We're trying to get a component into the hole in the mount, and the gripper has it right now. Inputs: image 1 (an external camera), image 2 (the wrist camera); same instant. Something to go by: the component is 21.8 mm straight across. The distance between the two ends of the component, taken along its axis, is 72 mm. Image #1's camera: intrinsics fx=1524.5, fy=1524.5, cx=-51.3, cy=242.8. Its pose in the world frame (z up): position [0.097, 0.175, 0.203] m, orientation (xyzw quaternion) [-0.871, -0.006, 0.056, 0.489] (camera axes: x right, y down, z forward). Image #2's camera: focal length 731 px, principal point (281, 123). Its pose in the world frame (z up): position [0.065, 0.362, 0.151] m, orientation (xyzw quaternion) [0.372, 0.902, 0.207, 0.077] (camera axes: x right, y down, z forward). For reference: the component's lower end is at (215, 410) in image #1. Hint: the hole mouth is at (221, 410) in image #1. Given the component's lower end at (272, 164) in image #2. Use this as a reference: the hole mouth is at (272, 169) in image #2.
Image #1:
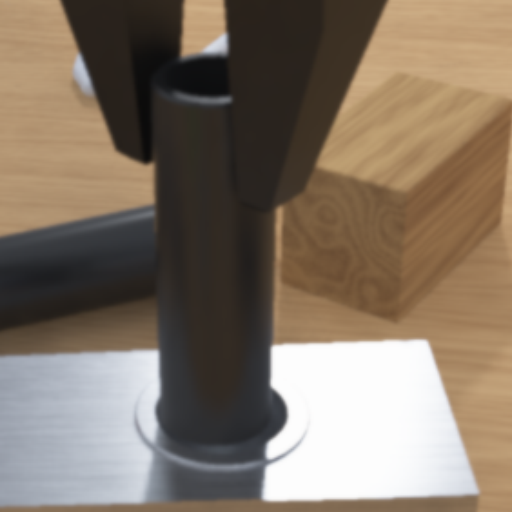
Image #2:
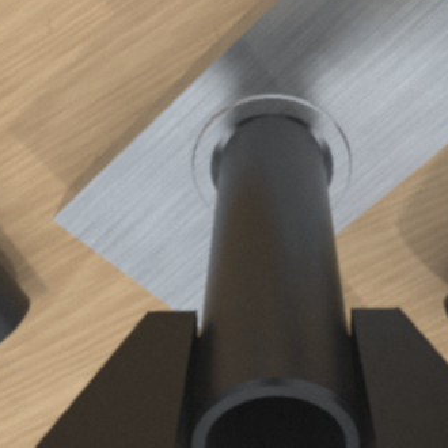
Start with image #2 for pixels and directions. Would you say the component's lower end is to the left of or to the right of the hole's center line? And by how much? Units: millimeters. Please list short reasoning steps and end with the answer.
Tip at (272, 164), hole at (272, 169)
Gap along the axis ≈ 1.1 mm
Pushed straight in, it lands at (272, 161)
Its miss has a component of 0.4 px to the right
Scale that way ≈ 4.7 px/mm
Offset = 0.4 / 4.7 = 0.1 mm
So: Right, 0.1 mm
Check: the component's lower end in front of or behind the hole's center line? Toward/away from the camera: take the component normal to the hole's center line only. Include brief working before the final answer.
Image #2: tip at (272, 164), hole at (272, 169)
Image #1: tip at (215, 410), hole at (221, 410)
Let g be the gap along the axis, d the offset away from image #2's camera, and s the offset to the right in image #2
s ≈ 0.1 mm
In image #2 it looks -1.1 mm out along the axis: 0.49 g + 0.87 d = -1.1
In image #1 it looks 0.0 mm out along the axis: 0.79 g + 0.47 d + 0.39 s = 0.0
Solving: g = 1.1 mm, d = -1.9 mm
So: In front
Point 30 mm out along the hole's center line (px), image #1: (221, 283)
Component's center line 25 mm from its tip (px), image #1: (215, 304)
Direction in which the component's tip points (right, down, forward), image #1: [0.09, 0.85, 0.52]
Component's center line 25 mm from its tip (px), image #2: (273, 230)
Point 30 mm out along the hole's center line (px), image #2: (272, 252)
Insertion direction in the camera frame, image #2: [-0.02, -0.43, 0.90]
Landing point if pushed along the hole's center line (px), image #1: (215, 415)
